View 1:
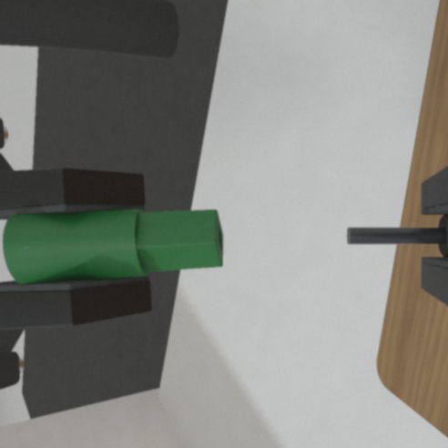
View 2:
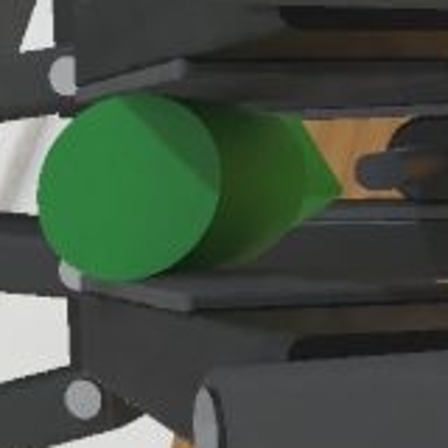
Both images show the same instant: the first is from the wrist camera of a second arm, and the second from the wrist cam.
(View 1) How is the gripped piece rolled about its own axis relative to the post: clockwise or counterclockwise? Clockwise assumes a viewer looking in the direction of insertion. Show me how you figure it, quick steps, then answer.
Across its leading end, its midline runs from [220, 256] to [220, 221]
Matched to the post, that would run from [221, 258] to [219, 218]
So it's rolled about 31° counterclockwise
Final answer: counterclockwise

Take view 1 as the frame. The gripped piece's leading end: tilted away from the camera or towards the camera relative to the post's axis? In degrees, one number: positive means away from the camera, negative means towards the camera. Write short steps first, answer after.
If it were straight, the gripped piece would be seen about 94° from end-on
It's seen about 96° from end-on
Its tail end leans 96 - 94 = 2° away from the camera, so its leading end points towards the camera
Final answer: -2

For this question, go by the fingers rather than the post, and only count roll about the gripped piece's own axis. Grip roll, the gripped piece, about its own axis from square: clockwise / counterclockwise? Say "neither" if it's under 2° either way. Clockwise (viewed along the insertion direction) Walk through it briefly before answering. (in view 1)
Across its leading end, its midline runs from [220, 256] to [220, 221]
Square in the fingers, that would run from [221, 258] to [219, 218]
So it's rolled about 31° counterclockwise
Final answer: counterclockwise

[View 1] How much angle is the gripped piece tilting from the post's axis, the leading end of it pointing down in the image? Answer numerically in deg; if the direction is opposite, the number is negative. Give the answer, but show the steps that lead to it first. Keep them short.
Leading end at [220, 238]
30 mm back along its center line: [55, 247]
If it were straight, that would be at [51, 238]
The difference has a component of 9.1 px down in the image
At about 5.27 px/mm, that's 9.1 / 5.27 = 1.7 mm
Its tail end leans asin(1.7 / 30) = 3° that way, so its leading end points up in the image
Final answer: -3

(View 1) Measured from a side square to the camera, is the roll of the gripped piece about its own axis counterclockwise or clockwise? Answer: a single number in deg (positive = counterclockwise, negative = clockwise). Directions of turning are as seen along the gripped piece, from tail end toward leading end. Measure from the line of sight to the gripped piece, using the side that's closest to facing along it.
31

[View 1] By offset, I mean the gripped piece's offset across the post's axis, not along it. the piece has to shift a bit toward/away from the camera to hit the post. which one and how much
away, 1.8 mm

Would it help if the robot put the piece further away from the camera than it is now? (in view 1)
Yes

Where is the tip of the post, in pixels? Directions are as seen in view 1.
[348, 235]

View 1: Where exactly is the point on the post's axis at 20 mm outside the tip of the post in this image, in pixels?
[252, 235]

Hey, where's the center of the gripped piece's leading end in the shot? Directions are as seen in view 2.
[275, 183]

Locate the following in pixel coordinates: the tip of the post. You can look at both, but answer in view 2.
[380, 171]

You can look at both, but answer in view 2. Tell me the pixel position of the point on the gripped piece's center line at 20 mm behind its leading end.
[201, 185]

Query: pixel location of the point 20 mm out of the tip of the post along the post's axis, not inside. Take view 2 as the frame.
[317, 184]

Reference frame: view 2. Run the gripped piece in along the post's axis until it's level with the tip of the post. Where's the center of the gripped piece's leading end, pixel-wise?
[362, 166]

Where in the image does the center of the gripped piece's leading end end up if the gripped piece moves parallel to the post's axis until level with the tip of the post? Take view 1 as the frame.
[349, 238]

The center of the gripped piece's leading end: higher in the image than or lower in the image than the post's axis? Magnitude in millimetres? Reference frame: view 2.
0.8 mm higher

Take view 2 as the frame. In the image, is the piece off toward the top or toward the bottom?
Top

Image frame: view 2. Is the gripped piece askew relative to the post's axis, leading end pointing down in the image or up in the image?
down

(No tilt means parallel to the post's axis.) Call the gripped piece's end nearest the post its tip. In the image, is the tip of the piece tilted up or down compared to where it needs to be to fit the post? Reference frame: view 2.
down
